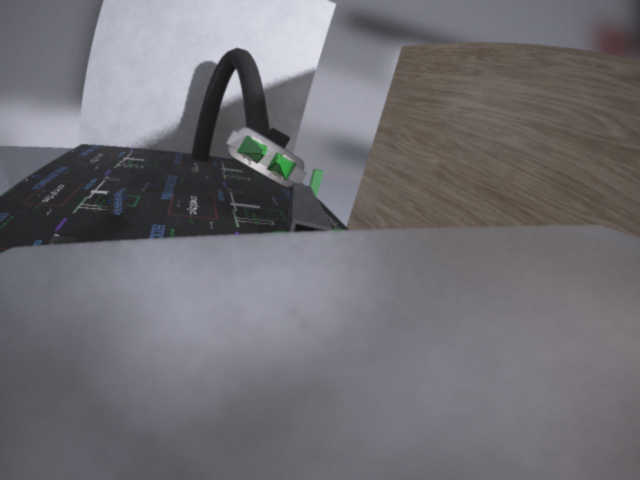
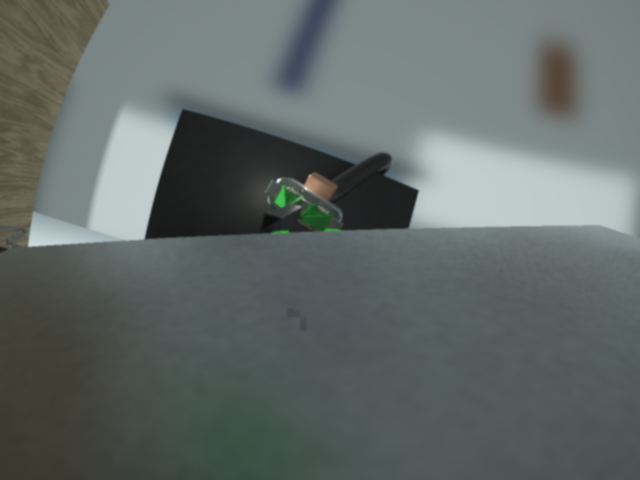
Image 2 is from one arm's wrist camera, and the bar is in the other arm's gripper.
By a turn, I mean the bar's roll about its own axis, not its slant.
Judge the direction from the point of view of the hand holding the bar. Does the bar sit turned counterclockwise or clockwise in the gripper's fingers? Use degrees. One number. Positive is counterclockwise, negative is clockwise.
-16
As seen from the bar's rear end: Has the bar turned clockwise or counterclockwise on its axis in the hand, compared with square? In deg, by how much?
clockwise, 16°
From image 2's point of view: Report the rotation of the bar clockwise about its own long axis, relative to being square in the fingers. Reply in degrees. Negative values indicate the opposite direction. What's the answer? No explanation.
-16
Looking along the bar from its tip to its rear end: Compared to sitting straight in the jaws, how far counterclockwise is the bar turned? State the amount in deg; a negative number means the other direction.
16
